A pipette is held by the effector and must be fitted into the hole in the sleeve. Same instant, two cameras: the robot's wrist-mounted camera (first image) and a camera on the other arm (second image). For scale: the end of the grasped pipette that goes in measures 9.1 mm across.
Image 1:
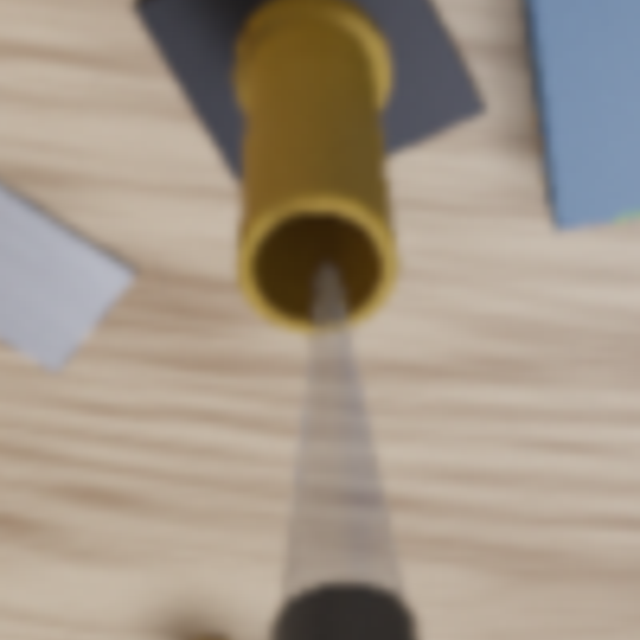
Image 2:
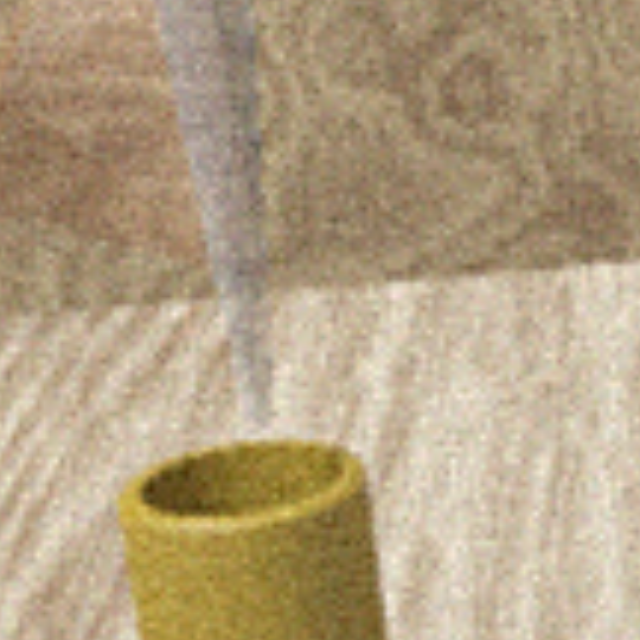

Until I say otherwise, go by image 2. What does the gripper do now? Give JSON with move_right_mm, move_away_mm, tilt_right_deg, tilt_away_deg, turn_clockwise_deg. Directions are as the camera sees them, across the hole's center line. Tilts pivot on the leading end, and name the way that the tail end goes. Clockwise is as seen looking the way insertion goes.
{"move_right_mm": -1.7, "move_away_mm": 1.0, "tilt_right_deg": 0, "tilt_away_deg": 0, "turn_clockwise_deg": 0}
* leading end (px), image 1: (328, 274)
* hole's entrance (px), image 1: (317, 268)
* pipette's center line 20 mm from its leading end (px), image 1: (333, 392)
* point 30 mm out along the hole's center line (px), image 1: (321, 451)
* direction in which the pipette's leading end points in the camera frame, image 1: [0.00, -0.33, 0.94]
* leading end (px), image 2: (260, 421)
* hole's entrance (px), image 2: (241, 479)
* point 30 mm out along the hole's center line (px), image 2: (176, 26)
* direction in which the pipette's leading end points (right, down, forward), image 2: [0.09, 0.94, 0.34]
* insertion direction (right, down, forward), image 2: [0.09, 0.94, 0.33]
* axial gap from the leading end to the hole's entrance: 4.1 mm
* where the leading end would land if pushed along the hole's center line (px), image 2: (268, 481)
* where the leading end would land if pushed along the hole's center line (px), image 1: (327, 253)
